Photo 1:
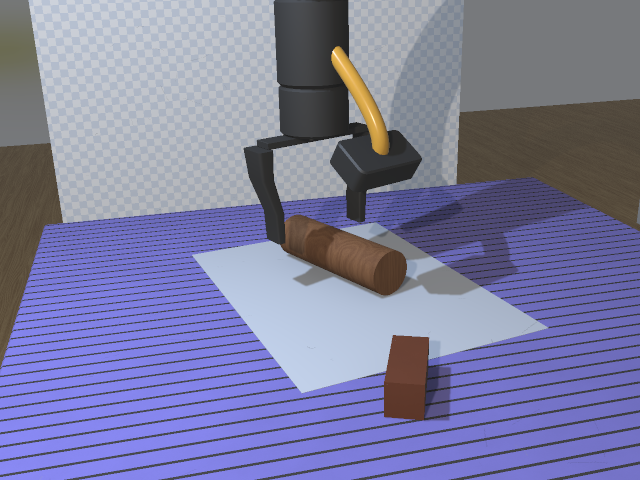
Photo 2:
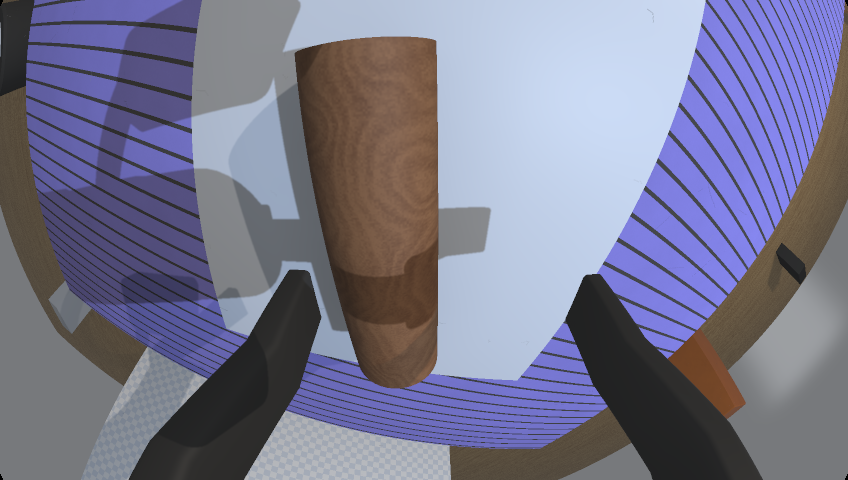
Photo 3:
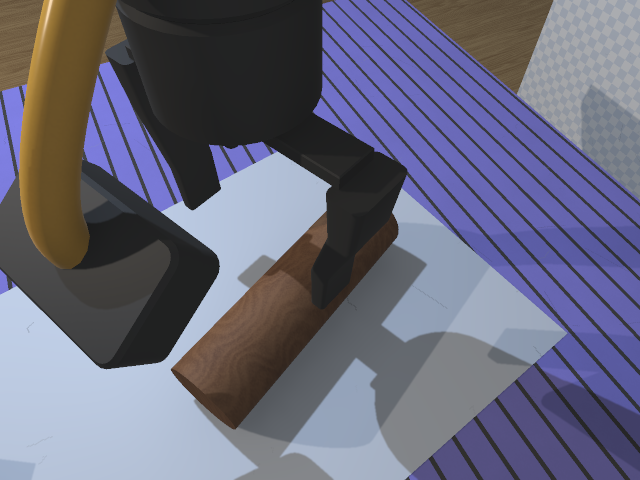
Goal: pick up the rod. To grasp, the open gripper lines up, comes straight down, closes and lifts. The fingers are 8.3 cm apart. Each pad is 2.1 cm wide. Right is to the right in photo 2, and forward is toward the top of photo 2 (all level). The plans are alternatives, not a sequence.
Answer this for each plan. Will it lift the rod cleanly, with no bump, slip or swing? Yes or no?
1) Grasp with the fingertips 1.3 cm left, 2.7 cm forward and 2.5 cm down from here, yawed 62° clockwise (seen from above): No
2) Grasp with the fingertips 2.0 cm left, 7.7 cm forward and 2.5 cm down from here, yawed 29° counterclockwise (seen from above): No
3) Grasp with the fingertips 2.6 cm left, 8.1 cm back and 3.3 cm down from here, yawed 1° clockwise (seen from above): No
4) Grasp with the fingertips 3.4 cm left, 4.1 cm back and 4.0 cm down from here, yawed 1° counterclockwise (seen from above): Yes
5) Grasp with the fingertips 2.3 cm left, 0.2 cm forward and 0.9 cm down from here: No
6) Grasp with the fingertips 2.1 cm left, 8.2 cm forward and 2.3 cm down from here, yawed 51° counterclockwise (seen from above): No
